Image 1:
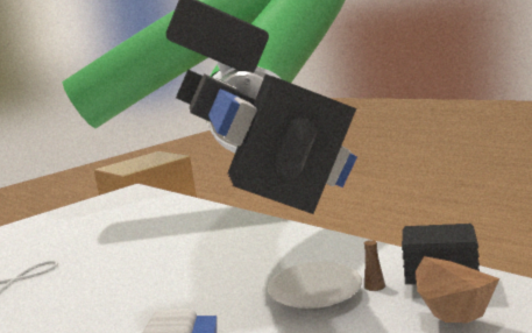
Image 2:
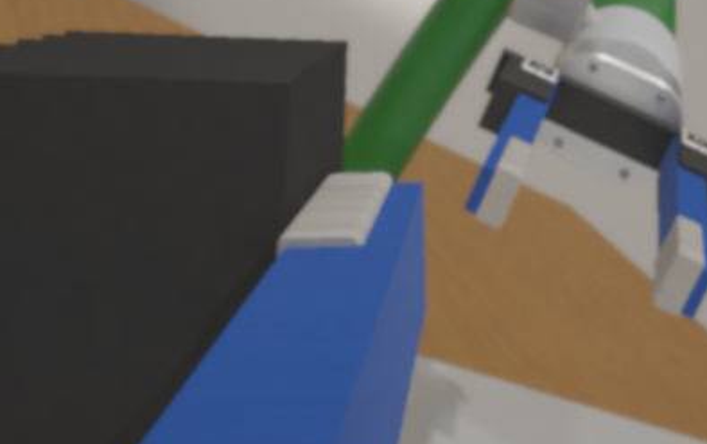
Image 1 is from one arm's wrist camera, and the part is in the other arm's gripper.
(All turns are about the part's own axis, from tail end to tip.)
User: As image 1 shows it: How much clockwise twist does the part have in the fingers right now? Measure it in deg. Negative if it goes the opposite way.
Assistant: -4
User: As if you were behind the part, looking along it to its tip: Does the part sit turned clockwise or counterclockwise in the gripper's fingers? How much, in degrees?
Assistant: Clockwise, 4°
